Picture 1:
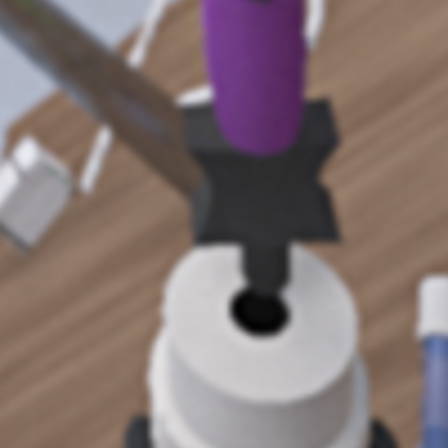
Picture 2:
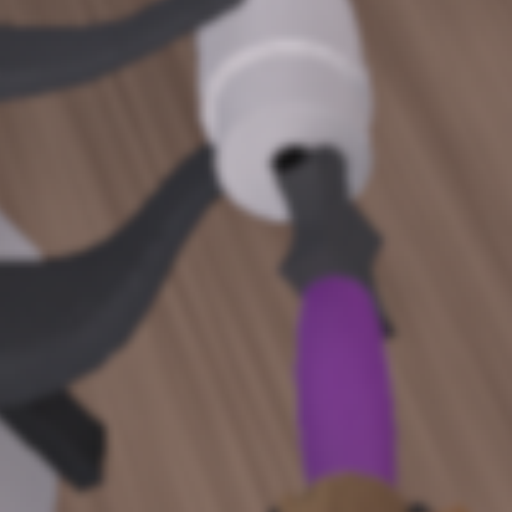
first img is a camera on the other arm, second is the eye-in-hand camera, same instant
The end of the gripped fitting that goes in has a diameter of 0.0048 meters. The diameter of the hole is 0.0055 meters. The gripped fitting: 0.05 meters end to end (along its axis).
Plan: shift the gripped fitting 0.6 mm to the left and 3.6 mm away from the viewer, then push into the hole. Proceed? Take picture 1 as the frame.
Not yet. That move goes the wrong way. Swing the gripped fitting's tail end 2 degrees to the right and 3 degrees away from the viewer, pivoting on its tip. Move the gripped fitting 0.6 mm to the left and 3.6 mm toward the viewer. Then guide it straight in.
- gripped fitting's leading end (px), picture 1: (265, 274)
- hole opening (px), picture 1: (259, 311)
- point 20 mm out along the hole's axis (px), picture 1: (259, 139)
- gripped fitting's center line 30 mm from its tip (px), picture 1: (254, 25)
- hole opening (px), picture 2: (294, 163)
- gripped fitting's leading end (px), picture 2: (325, 159)
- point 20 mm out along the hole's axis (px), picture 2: (315, 315)
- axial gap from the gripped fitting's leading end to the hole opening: 0.6 mm
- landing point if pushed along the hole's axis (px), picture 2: (325, 155)
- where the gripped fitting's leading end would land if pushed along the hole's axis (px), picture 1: (265, 279)
